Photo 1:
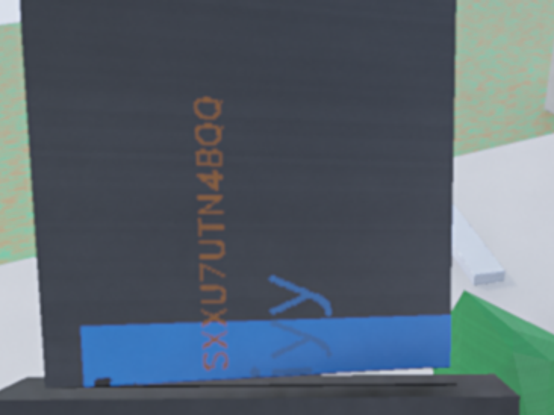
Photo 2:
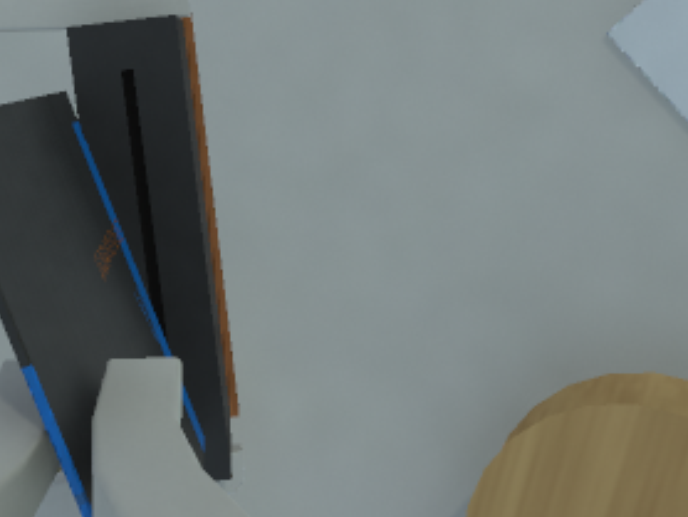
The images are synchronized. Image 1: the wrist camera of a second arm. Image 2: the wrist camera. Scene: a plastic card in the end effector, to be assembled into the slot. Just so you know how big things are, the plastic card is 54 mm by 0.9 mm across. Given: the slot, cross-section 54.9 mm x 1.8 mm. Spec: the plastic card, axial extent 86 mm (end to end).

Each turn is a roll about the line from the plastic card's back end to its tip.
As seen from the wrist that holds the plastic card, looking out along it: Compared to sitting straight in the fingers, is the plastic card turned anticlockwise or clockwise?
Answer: anticlockwise
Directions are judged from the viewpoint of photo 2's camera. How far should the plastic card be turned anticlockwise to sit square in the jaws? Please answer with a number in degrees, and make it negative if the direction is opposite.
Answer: -21
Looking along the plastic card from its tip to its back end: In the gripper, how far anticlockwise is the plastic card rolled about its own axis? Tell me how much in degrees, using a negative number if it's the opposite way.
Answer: -21
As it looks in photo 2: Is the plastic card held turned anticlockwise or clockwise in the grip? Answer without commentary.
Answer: anticlockwise
